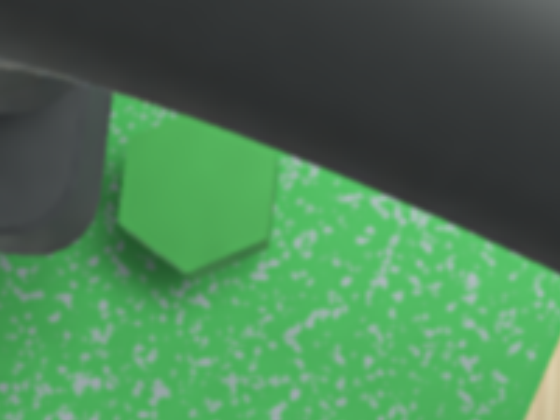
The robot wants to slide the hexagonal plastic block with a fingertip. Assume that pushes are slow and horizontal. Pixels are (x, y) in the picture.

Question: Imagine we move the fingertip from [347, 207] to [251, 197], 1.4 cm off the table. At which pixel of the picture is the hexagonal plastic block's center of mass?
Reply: [200, 193]

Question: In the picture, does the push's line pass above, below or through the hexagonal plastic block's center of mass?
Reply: Through it

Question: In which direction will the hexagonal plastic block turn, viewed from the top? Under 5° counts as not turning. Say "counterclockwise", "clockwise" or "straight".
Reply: straight
